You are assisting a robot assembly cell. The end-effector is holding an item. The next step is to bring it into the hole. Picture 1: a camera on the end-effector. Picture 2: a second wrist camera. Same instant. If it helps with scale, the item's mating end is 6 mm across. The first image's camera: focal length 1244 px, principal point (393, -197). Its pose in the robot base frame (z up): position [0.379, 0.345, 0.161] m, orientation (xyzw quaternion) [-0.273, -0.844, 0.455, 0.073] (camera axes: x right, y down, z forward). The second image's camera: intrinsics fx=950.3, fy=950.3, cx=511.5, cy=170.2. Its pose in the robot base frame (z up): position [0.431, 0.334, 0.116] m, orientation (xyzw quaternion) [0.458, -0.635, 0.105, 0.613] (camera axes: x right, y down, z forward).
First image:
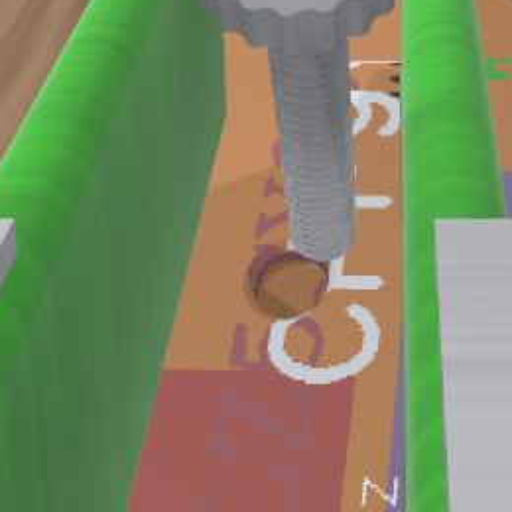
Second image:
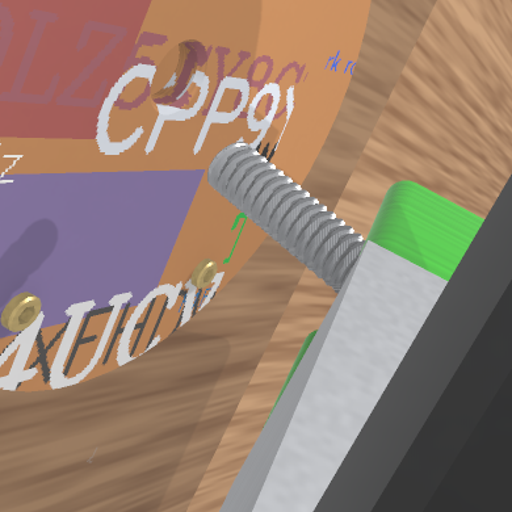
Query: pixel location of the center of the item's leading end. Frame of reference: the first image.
(323, 231)
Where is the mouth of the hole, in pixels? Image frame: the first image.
(289, 278)
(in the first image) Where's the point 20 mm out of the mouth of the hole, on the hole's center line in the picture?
(249, 142)
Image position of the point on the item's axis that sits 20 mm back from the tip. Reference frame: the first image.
(313, 111)
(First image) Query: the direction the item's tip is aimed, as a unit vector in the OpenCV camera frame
[0.00, 0.71, 0.70]
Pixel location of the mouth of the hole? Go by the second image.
(179, 77)
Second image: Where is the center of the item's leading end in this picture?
(228, 163)
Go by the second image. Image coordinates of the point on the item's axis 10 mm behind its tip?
(293, 217)
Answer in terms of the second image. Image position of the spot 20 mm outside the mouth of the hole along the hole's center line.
(332, 155)
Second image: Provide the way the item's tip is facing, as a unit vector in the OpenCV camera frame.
[-0.76, -0.55, 0.35]
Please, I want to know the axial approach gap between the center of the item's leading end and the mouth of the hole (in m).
0.0106
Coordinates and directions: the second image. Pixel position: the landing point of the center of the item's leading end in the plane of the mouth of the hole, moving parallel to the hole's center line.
(148, 121)
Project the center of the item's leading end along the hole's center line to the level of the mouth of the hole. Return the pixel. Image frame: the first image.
(341, 300)
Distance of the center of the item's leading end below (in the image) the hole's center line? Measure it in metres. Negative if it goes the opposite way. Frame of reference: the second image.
+0.0058
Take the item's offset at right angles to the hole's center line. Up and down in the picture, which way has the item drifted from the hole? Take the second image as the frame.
Down
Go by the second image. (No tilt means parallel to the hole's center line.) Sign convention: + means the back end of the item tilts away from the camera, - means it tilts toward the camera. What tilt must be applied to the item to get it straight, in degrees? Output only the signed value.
+7
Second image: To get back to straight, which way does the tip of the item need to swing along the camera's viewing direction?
Toward the camera
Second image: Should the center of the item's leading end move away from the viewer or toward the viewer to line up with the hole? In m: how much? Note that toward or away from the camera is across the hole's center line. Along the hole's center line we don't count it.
0.0010 m away
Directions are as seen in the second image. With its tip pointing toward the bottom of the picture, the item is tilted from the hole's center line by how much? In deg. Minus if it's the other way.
-10
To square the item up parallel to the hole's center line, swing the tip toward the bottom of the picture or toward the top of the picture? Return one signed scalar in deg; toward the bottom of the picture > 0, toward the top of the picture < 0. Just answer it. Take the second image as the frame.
+10
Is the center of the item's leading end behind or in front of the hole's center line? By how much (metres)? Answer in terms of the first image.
0.0041 m in front
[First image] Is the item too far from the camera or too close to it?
Too close to the camera, by 4.1 mm.
